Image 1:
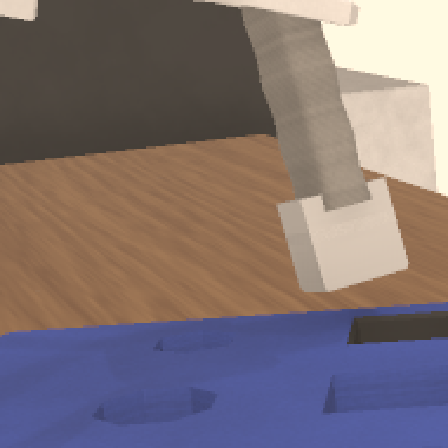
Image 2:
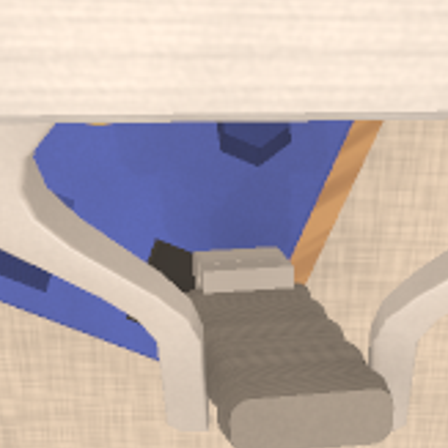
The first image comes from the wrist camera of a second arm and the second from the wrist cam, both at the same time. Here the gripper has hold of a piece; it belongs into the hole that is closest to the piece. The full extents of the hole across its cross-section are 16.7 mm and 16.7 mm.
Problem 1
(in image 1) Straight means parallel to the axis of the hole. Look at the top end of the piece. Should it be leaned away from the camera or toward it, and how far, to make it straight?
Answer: Toward the camera, 8 degrees

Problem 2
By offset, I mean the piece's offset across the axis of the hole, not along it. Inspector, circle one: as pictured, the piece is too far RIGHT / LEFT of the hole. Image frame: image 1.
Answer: Left

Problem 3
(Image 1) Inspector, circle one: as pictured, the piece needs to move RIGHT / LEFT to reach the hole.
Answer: Right

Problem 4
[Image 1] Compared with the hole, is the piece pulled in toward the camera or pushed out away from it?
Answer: Pushed out

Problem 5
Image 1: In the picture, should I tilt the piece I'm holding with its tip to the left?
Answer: Yes
